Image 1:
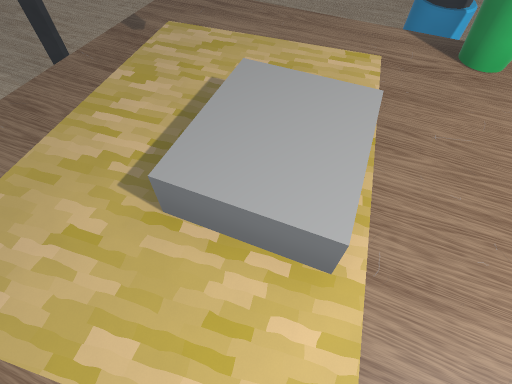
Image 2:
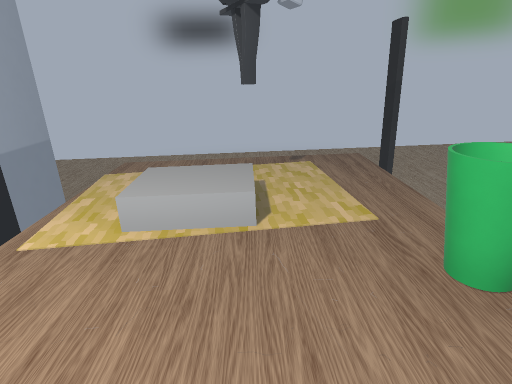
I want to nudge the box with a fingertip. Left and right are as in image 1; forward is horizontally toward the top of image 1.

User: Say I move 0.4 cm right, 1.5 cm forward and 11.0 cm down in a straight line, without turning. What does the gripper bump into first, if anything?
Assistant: Nothing
